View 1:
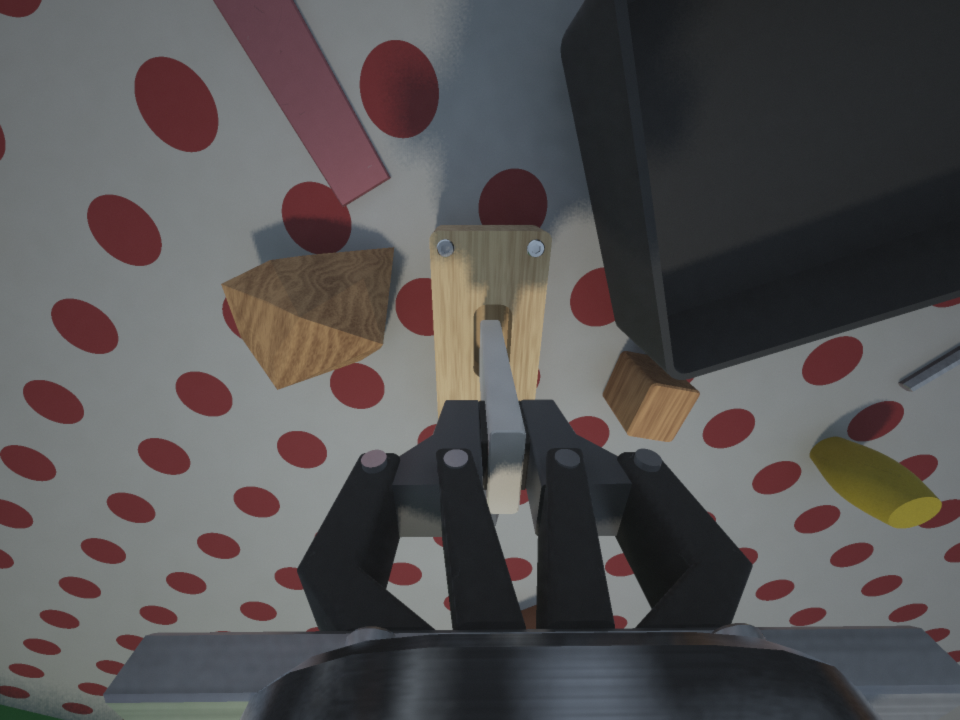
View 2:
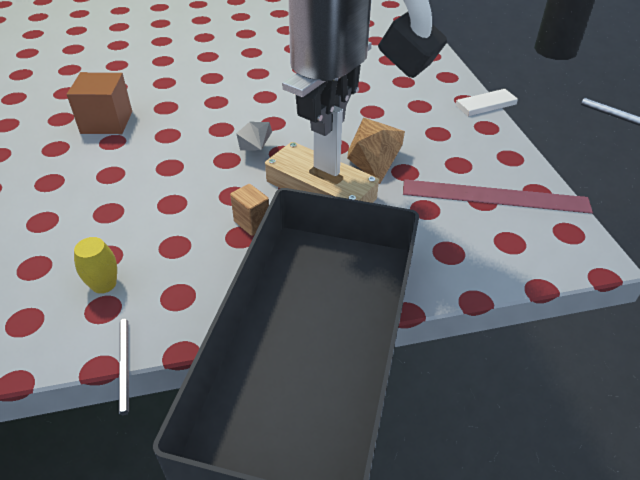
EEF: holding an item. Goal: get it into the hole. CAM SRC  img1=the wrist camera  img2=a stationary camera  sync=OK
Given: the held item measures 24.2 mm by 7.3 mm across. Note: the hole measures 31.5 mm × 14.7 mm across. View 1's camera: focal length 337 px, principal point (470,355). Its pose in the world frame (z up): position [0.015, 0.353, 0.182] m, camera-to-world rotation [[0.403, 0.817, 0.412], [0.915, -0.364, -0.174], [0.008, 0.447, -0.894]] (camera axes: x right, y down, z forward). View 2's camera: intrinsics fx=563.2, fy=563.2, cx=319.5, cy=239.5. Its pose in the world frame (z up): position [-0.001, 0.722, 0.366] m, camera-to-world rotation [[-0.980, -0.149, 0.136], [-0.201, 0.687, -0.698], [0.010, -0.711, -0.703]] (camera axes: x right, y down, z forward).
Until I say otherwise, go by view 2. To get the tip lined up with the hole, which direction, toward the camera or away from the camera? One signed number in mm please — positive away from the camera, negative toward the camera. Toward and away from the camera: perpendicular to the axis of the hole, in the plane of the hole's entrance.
-1.4
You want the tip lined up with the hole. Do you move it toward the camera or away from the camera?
Toward
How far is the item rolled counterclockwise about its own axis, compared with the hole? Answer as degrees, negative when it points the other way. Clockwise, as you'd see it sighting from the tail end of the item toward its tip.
0
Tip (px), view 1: (489,349)
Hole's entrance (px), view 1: (492,343)
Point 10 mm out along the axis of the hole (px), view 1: (493,354)
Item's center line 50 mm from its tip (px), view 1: (500,436)
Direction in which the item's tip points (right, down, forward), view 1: [0.00, -0.45, 0.89]
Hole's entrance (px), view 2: (326,174)
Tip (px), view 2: (326,169)
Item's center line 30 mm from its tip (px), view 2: (327,140)
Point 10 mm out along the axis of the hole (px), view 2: (326,165)
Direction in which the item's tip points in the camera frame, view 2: [-0.01, 0.71, 0.70]
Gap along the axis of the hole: 4.4 mm
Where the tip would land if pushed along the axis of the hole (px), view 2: (326,173)
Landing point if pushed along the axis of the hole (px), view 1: (488,344)
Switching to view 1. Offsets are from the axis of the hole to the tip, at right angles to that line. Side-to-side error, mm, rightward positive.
-1.4 mm
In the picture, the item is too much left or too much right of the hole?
Too much left
